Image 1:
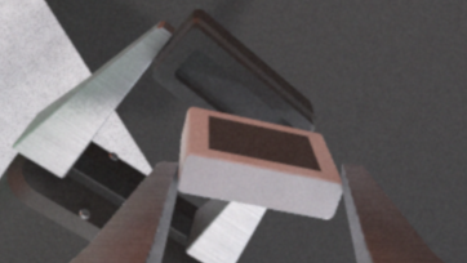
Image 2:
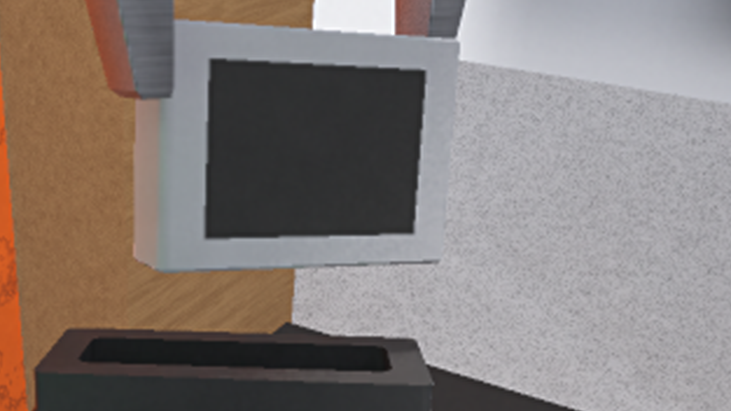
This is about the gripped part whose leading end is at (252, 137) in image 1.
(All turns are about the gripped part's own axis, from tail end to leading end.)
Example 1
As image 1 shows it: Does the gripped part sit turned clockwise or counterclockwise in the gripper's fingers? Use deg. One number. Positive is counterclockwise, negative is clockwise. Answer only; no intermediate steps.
-14.7
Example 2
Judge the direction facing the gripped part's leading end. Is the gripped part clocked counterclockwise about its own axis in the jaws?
yes
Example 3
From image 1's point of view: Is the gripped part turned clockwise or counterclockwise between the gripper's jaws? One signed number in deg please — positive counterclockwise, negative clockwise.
-14.7
